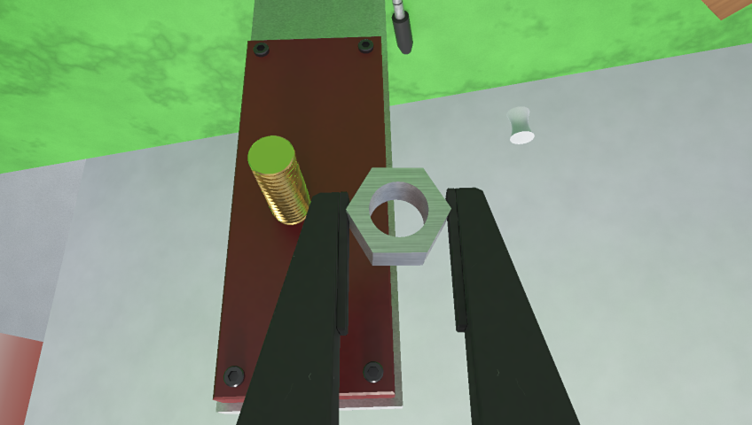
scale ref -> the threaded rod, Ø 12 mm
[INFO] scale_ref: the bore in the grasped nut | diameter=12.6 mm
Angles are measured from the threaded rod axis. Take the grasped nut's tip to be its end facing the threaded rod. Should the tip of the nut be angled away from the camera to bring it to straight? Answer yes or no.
no

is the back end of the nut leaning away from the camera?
no

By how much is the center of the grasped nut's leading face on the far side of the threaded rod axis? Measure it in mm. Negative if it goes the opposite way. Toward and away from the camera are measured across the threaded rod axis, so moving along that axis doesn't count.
-25.8

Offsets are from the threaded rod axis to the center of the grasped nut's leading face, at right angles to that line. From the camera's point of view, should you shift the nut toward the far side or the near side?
The far side

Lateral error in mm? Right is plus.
25.4 mm

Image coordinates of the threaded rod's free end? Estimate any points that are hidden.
(270, 154)

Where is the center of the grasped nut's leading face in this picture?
(396, 225)

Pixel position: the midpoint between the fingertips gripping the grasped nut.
(397, 194)

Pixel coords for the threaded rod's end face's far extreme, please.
(267, 135)

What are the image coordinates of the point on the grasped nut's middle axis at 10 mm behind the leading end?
(398, 209)

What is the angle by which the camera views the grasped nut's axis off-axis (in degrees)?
20

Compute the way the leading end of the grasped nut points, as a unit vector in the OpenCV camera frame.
[-0.02, 0.37, 0.93]

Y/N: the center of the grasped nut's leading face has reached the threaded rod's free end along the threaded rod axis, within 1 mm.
yes

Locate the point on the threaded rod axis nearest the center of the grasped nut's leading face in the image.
(270, 153)

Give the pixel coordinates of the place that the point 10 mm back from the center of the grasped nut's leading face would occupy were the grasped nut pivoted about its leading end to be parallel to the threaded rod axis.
(397, 206)
